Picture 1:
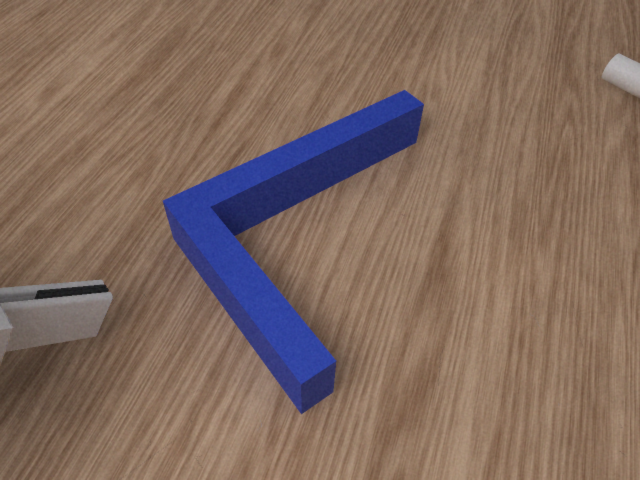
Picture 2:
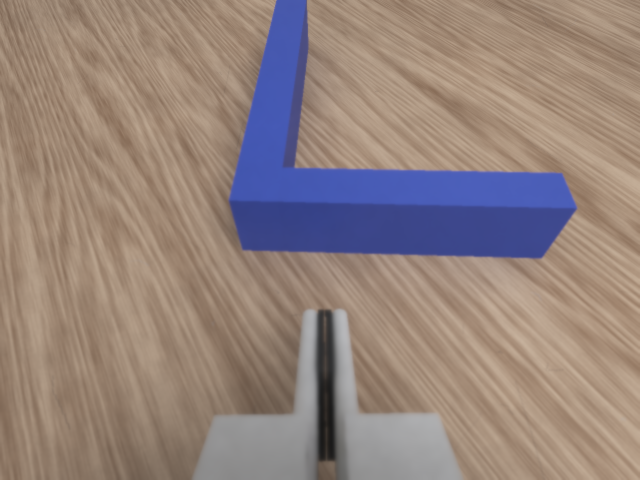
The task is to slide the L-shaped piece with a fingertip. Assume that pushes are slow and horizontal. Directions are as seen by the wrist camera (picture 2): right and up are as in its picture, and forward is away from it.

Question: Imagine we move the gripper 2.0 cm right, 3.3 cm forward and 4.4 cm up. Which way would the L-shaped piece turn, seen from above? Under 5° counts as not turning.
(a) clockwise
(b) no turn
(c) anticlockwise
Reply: c
